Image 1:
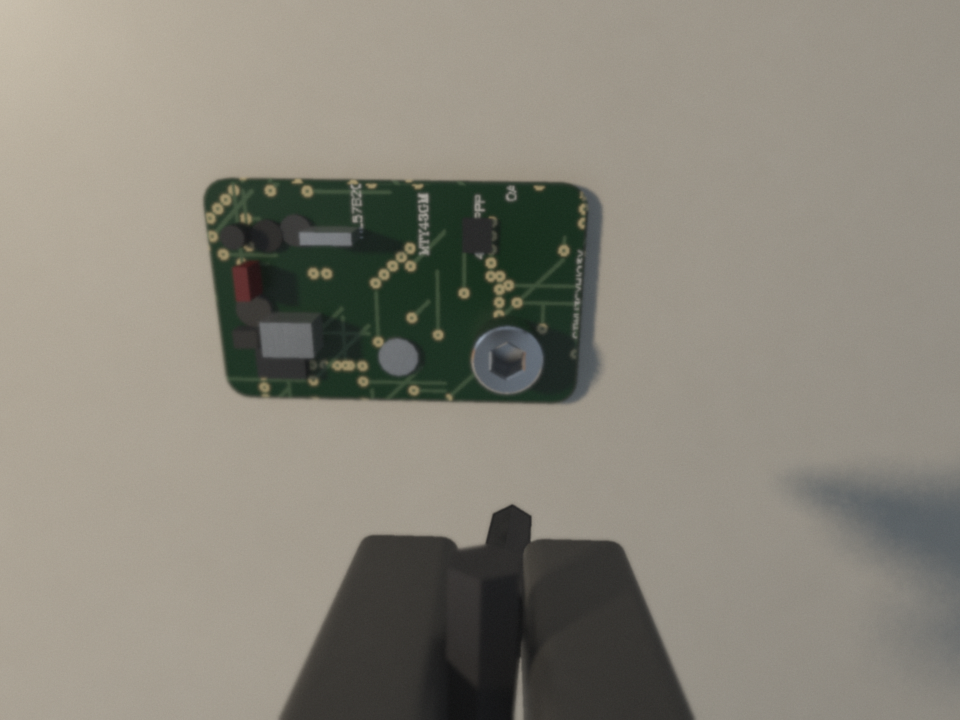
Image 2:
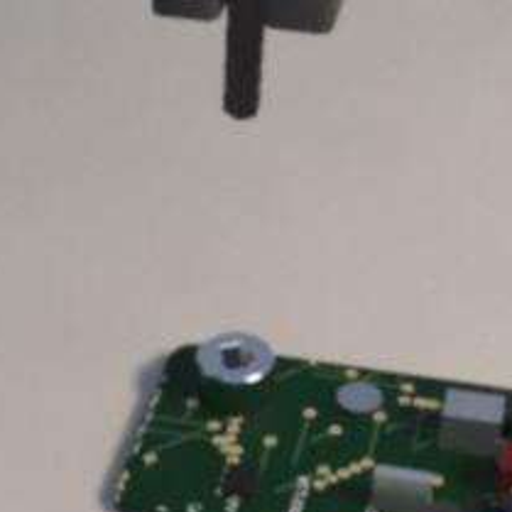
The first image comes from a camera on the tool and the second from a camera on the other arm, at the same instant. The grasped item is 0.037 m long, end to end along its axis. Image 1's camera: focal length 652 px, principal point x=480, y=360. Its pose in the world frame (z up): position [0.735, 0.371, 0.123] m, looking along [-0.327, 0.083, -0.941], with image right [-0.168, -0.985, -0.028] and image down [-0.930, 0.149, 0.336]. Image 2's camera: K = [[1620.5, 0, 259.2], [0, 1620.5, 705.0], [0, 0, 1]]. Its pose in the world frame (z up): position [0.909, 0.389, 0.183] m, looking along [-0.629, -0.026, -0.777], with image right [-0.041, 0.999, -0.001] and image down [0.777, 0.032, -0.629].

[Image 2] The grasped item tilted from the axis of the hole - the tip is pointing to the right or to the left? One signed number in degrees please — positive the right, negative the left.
-3

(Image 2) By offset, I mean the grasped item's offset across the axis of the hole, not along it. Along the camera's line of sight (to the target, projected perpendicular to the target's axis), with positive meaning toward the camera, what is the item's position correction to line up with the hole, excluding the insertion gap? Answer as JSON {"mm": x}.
{"mm": 7.4}

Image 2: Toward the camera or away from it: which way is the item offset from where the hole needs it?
Away

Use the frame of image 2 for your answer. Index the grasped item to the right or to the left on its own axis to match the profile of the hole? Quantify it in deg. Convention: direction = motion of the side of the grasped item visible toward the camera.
0°

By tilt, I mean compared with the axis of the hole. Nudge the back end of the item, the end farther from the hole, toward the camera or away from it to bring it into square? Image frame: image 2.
Away from it

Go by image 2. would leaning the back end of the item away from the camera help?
yes

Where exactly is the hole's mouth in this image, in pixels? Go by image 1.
x=507, y=361

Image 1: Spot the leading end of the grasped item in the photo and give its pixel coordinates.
x=512, y=524

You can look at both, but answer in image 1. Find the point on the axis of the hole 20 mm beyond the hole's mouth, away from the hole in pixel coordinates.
x=508, y=406

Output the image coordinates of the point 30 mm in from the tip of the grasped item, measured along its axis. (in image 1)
x=487, y=673

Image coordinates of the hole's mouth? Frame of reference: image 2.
x=235, y=355

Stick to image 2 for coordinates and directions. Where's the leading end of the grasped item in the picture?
x=241, y=109

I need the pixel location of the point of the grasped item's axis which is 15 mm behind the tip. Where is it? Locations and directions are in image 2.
x=245, y=25

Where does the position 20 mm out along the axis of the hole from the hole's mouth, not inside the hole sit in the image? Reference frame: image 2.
x=233, y=253

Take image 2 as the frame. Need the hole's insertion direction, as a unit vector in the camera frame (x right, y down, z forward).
[0.00, 0.63, 0.78]

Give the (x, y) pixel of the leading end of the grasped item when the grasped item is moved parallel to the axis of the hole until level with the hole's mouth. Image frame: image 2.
x=243, y=327

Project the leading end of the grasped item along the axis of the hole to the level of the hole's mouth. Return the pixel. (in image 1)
x=508, y=399
